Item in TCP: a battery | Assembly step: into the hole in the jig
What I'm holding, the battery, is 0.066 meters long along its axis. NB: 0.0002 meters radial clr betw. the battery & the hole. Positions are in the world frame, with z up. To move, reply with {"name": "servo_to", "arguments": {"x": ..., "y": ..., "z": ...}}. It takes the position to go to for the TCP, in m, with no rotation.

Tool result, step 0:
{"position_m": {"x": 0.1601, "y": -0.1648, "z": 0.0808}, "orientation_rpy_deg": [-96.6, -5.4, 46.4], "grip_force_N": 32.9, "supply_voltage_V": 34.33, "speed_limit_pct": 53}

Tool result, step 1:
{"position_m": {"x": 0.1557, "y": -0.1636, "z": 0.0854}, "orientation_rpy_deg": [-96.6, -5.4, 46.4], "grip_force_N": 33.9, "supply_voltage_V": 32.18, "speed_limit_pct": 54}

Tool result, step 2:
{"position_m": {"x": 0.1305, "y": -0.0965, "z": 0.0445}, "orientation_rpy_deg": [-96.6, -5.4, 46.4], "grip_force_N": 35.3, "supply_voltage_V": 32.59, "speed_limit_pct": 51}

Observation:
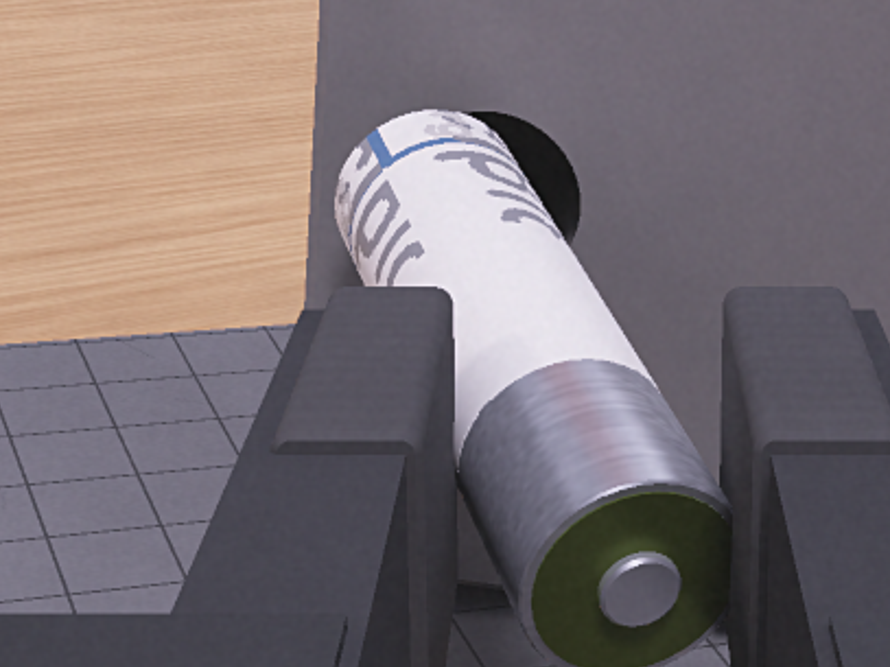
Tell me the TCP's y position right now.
-0.0965
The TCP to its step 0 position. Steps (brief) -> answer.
Now at {"x": 0.1305, "y": -0.0965, "z": 0.0445}
Move by {"x": 0.0296, "y": -0.0683, "z": 0.0363}
x: 0.1305 + 0.0296 = 0.1601
y: -0.0965 - 0.0683 = -0.1648
z: 0.0445 + 0.0363 = 0.0808
So: {"name": "servo_to", "arguments": {"x": 0.1601, "y": -0.1648, "z": 0.0808}}
